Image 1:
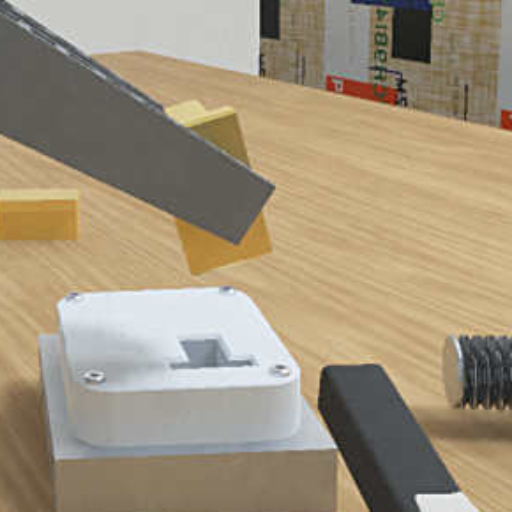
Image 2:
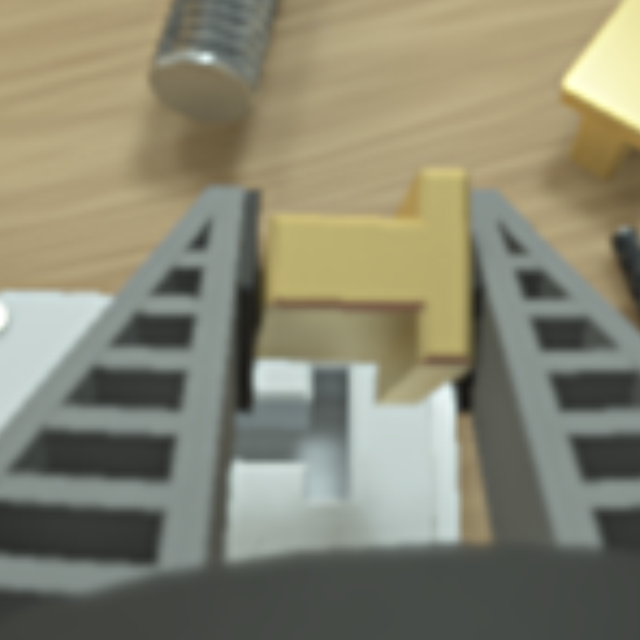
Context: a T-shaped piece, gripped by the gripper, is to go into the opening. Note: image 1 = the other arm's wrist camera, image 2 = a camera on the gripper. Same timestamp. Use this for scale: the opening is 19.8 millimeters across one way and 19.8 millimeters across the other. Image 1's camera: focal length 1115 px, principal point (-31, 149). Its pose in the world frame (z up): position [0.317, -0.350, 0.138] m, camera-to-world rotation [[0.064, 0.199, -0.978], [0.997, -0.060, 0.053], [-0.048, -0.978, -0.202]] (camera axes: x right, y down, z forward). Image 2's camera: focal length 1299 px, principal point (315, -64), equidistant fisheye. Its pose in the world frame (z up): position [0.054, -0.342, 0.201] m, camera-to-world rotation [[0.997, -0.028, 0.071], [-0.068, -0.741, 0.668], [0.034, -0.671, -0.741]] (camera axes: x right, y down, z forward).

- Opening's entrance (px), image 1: (205, 350)
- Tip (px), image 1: (223, 252)
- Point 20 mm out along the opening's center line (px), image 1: (204, 273)
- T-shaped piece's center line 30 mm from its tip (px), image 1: (191, 136)
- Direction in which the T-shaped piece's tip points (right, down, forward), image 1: [0.30, 0.92, 0.24]
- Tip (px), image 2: (336, 327)
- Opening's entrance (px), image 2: (278, 428)
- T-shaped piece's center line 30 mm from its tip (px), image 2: (364, 275)
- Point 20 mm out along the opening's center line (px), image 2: (280, 374)
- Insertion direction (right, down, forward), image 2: [-0.03, 0.67, 0.74]
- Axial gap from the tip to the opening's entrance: 27 mm
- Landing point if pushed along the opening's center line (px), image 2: (327, 408)
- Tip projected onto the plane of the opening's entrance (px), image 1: (224, 360)

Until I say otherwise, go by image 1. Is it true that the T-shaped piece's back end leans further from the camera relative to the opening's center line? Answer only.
No

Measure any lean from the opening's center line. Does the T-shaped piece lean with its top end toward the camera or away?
toward

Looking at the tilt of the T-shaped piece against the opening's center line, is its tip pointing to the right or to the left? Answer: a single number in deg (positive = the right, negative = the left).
14

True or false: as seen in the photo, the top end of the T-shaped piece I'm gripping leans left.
True

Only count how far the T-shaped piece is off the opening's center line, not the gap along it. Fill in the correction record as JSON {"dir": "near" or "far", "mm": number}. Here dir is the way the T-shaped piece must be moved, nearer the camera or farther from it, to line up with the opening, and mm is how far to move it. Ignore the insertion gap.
{"dir": "far", "mm": 6}

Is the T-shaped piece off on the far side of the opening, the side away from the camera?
No

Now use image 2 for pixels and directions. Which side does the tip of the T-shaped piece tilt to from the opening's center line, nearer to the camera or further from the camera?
Further

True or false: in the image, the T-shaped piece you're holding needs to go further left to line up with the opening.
True

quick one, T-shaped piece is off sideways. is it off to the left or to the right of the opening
to the right
